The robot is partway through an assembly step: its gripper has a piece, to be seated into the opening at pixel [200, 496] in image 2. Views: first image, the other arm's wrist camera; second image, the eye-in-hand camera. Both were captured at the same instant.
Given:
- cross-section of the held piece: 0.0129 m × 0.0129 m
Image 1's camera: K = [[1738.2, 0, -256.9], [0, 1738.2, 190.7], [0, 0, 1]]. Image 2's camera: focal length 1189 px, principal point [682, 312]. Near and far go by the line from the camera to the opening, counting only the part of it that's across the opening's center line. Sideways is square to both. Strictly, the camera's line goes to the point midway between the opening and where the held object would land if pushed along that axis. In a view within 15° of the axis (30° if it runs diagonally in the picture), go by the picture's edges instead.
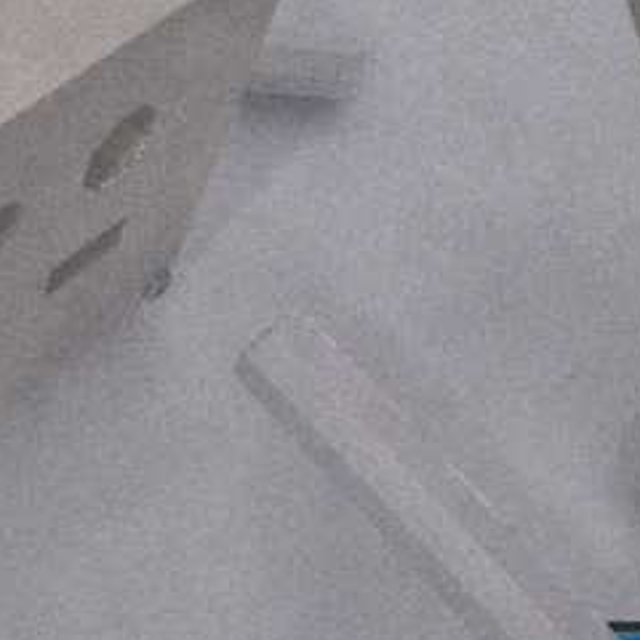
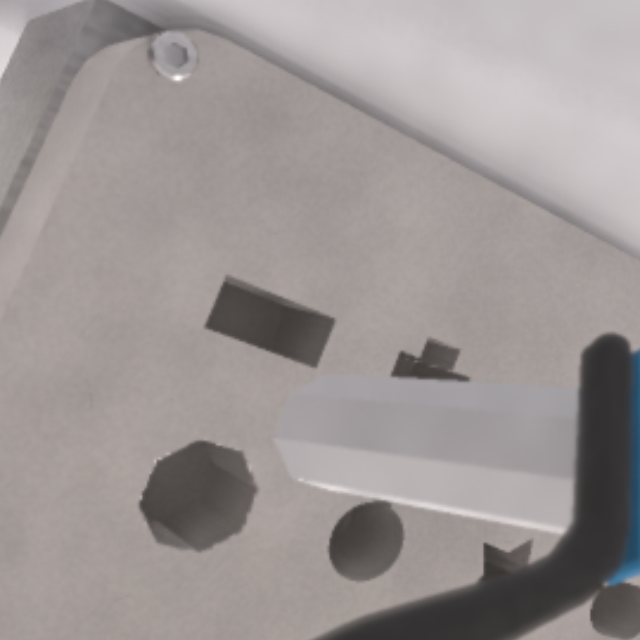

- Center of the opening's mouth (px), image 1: [121, 147]
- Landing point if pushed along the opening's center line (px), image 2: [233, 391]
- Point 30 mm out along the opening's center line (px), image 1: [285, 276]
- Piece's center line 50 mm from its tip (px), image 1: [530, 619]
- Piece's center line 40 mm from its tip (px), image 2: [539, 457]
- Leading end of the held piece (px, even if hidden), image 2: [325, 431]
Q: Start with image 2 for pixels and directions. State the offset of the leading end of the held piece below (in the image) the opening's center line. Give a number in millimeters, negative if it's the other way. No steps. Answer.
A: -14.4
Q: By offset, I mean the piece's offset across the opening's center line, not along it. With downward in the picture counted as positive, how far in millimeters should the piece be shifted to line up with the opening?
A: +14.4 mm
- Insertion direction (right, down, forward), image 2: [-0.64, -0.10, 0.76]
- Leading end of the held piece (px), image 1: [265, 339]
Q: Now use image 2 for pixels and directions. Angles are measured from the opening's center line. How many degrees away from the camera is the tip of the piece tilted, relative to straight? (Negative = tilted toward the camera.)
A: -2°
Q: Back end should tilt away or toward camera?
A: toward
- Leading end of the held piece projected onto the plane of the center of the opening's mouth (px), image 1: [105, 209]
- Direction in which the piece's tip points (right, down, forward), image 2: [-0.72, 0.00, 0.69]
